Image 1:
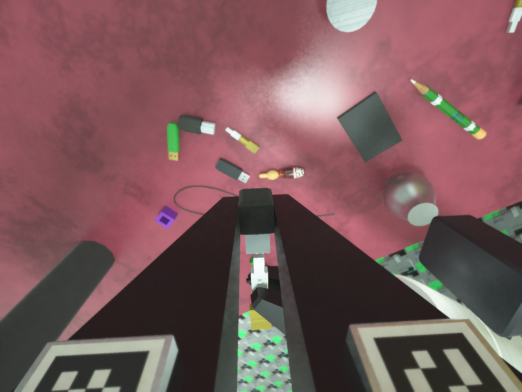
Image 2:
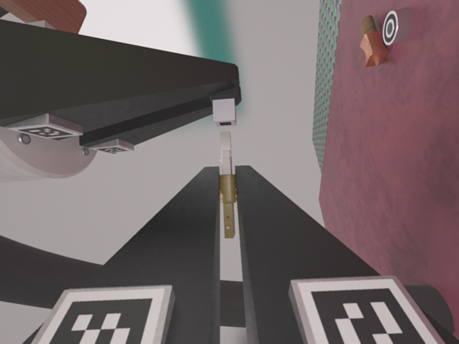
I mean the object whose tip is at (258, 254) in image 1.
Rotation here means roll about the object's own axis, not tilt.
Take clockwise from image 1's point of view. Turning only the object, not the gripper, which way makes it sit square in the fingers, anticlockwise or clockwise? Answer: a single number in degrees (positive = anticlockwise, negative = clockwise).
6

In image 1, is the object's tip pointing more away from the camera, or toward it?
Toward
